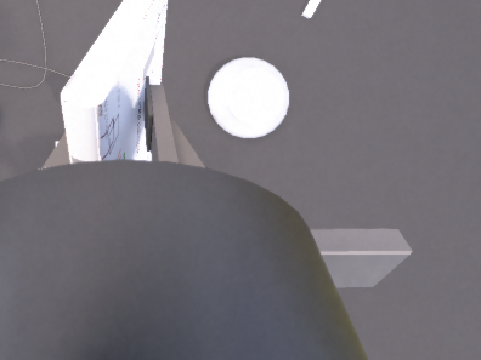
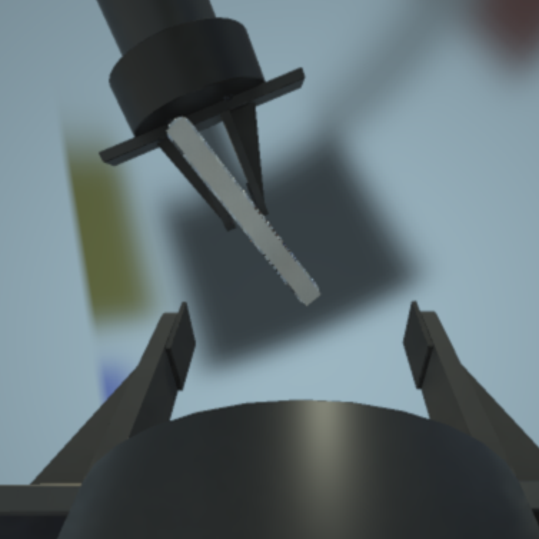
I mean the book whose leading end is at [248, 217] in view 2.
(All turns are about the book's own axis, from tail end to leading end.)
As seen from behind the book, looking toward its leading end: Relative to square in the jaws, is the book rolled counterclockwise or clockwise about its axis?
Clockwise
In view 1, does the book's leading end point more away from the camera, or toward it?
Away
